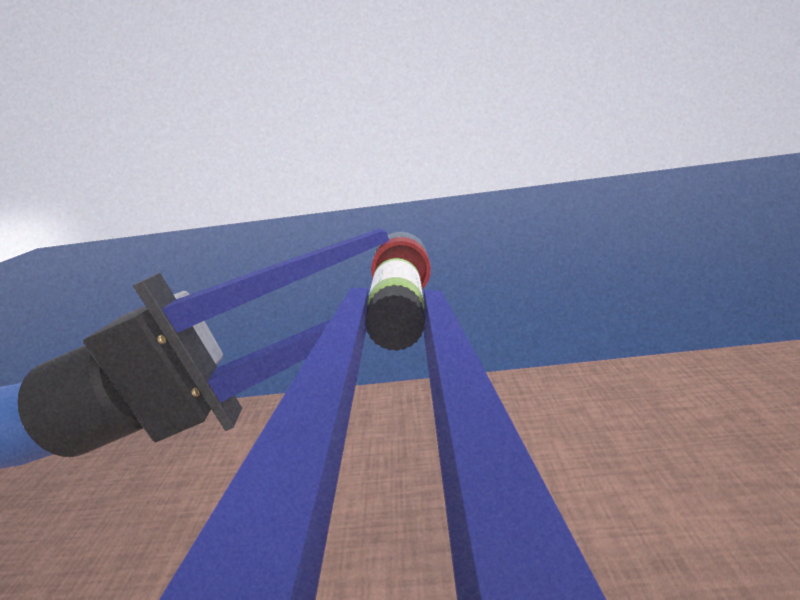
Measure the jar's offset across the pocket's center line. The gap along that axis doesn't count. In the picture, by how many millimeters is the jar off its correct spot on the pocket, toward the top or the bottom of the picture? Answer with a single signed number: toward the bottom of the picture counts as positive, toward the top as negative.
-3.2 mm

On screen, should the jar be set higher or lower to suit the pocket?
lower

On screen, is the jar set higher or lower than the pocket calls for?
higher

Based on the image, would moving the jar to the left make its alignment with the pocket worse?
Yes

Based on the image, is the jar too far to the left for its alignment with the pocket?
Yes

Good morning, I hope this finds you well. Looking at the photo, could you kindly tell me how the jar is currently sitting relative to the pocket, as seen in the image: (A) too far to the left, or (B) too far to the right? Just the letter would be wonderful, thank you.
A
